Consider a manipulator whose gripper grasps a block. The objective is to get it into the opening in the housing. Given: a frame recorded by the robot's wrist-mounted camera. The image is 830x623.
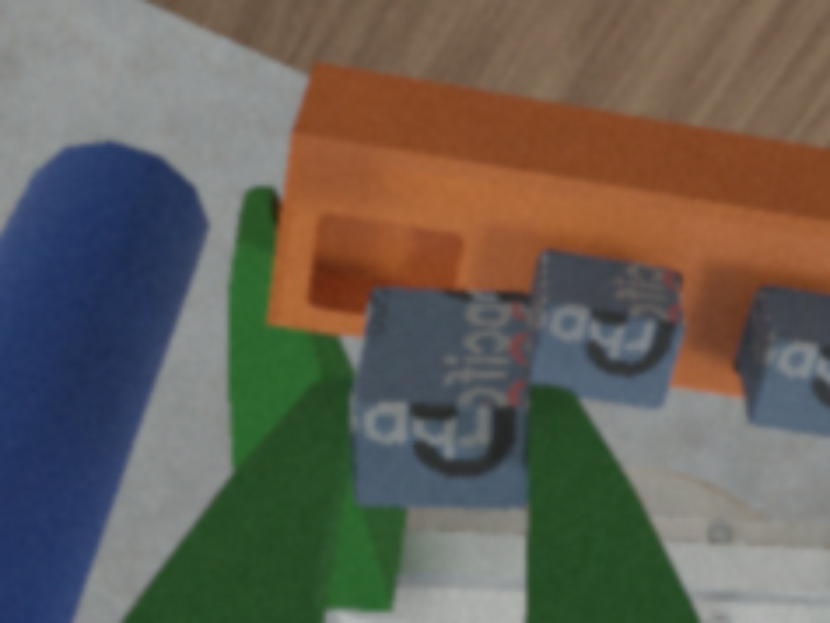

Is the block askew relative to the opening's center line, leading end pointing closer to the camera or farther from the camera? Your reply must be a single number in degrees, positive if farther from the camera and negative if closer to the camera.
-1.3
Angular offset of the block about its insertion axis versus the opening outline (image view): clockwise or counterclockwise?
counterclockwise
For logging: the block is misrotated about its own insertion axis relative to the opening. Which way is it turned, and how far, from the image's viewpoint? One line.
counterclockwise 8.8 degrees
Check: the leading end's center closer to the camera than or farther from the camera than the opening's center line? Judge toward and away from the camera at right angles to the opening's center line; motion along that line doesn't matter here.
closer
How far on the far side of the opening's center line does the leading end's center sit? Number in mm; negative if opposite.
-8.3
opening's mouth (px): (384, 271)
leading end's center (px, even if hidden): (450, 336)
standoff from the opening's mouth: 24.4 mm
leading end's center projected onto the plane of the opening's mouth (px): (461, 226)
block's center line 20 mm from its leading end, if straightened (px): (438, 449)
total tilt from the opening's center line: 1.3°
